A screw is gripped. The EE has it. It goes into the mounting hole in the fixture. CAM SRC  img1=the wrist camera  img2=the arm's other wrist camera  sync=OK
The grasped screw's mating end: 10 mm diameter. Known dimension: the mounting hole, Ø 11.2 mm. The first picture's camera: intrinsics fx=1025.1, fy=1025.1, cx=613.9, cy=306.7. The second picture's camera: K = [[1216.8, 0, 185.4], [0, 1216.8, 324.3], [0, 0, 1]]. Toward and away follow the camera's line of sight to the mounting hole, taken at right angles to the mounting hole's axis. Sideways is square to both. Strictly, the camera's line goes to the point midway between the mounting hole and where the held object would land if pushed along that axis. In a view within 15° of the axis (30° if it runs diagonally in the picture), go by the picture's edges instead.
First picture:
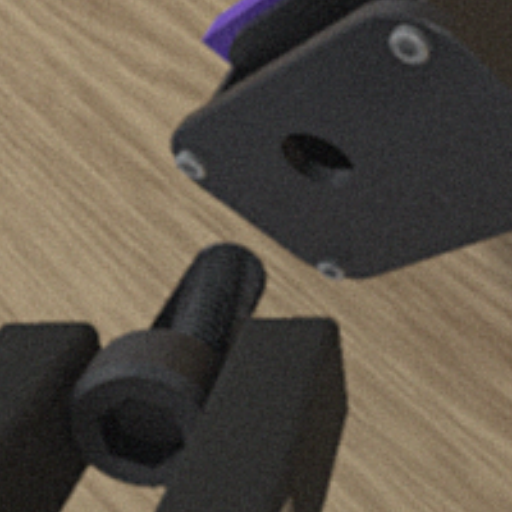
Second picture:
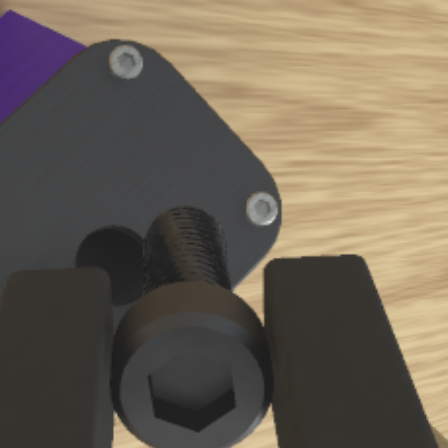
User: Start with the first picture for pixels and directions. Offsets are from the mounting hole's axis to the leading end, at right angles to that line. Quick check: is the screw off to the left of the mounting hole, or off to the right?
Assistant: It's off to the left.
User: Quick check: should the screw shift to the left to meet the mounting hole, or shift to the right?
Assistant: It should shift to the right.
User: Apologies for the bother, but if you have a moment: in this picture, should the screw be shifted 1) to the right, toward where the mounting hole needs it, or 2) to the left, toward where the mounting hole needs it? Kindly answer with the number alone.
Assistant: 1
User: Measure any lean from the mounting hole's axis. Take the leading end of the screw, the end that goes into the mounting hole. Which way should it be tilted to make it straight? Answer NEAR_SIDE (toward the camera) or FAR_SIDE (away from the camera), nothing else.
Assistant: NEAR_SIDE
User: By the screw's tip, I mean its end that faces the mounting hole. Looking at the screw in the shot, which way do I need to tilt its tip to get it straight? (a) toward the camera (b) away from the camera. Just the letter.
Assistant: a
